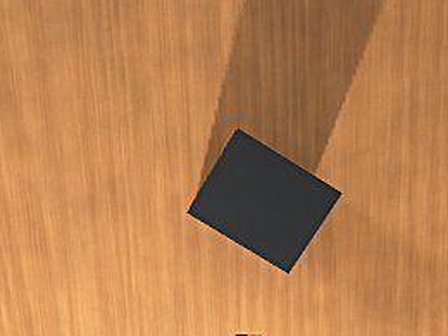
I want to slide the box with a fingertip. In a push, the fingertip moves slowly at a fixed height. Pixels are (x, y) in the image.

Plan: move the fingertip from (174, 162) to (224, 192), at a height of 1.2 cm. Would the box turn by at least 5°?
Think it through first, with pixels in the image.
In the image, it goes mostly right.
The center of mass is at (258, 194). Projected to the push's height, it's at (255, 189).
The push's line passes below the center of mass.
Pushing right, below the center of mass, turns it counterclockwise.
Answer: Yes.
